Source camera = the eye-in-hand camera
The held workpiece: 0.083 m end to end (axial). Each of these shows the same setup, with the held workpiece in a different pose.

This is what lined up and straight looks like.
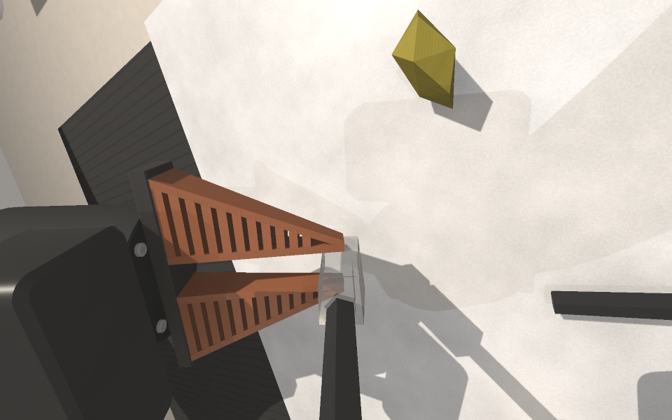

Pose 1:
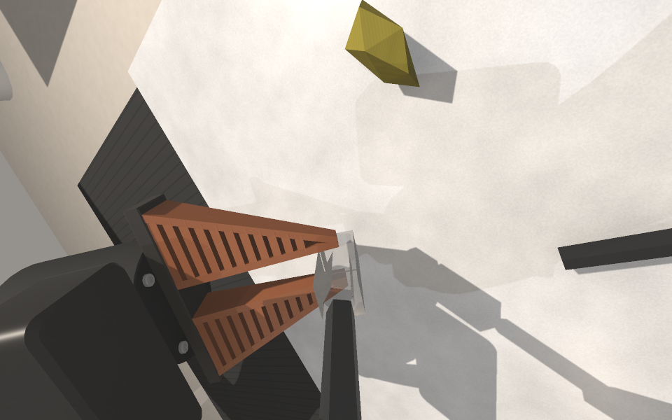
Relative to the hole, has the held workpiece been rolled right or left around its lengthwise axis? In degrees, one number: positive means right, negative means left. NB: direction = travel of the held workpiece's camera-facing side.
0.0

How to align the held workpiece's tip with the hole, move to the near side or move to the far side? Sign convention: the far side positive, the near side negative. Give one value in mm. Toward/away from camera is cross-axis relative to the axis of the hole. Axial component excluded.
0
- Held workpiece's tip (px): (340, 309)

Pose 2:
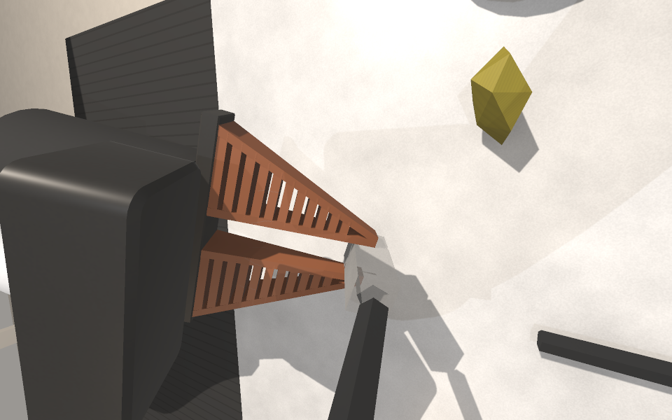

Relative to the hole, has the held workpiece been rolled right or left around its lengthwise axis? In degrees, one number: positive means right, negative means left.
-2.3

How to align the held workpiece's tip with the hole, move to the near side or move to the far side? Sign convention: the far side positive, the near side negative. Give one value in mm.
1
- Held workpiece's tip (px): (374, 310)

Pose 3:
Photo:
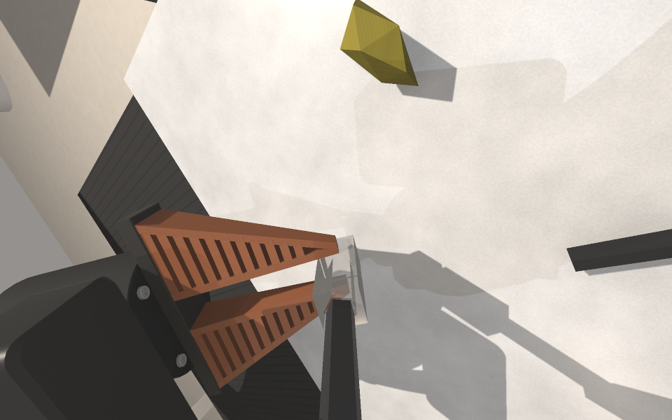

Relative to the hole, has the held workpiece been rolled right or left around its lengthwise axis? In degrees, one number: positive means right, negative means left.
0.0

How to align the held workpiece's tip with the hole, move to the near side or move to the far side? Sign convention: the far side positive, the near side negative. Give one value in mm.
0
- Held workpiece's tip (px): (340, 309)

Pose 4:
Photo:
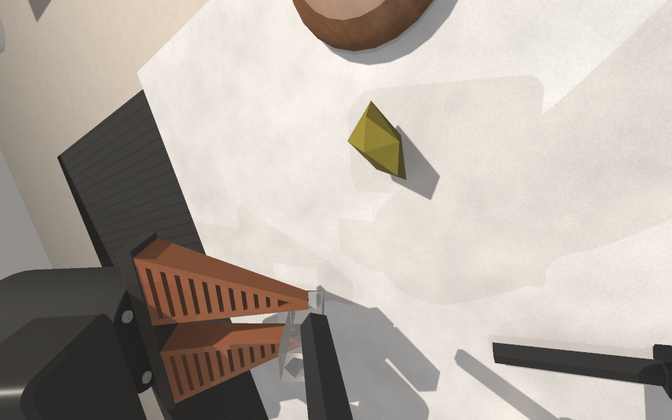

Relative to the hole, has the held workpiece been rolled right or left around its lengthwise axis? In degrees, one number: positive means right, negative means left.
0.0

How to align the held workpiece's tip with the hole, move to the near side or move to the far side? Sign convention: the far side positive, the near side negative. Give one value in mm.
29
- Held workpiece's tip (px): (314, 324)
